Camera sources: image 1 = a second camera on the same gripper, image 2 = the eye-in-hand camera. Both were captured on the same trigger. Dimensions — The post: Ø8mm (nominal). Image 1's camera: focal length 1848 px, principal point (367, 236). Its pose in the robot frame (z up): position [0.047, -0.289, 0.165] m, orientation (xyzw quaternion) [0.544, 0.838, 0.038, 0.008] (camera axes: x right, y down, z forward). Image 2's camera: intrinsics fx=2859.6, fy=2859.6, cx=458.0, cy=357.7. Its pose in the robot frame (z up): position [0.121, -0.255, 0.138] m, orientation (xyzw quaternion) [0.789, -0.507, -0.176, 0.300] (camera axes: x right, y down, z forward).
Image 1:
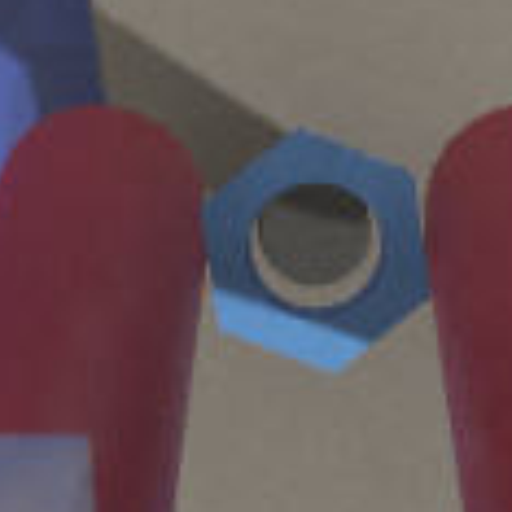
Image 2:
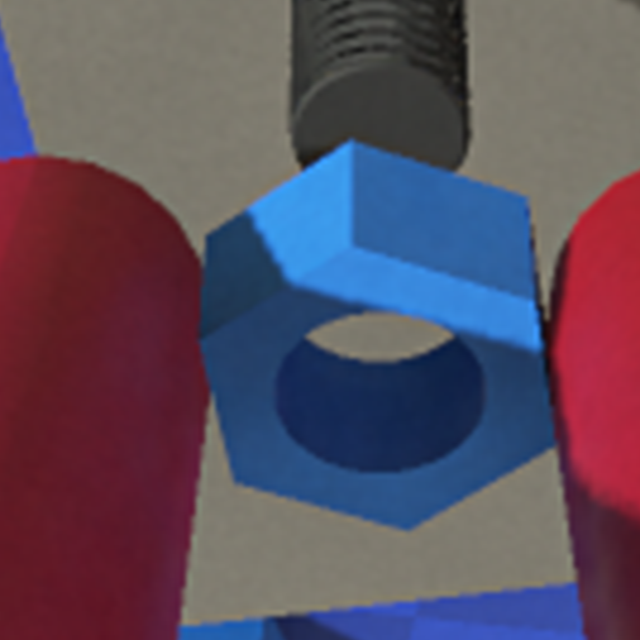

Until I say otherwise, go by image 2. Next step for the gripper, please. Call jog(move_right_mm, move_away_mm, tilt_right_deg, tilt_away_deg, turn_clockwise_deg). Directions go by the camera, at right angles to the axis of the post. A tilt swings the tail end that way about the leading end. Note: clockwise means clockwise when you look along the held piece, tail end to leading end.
jog(0.1, 0.0, 0, 0, 0)
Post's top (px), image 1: (315, 231)
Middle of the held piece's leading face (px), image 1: (316, 242)
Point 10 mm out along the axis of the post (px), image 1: (315, 242)
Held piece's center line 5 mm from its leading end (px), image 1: (316, 249)
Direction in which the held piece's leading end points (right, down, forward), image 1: [-0.03, -0.07, 1.00]
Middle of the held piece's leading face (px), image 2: (379, 283)
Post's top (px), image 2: (379, 138)
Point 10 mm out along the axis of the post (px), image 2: (381, 285)
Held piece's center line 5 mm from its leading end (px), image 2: (380, 364)
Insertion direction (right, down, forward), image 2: [-0.03, -0.65, 0.76]
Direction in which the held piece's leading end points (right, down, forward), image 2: [-0.03, -0.65, 0.76]
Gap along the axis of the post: 9.9 mm
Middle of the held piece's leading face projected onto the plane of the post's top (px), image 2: (378, 137)
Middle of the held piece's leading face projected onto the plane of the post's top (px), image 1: (316, 232)
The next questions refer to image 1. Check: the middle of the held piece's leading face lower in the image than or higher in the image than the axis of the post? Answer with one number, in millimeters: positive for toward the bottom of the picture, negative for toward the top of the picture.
0.0
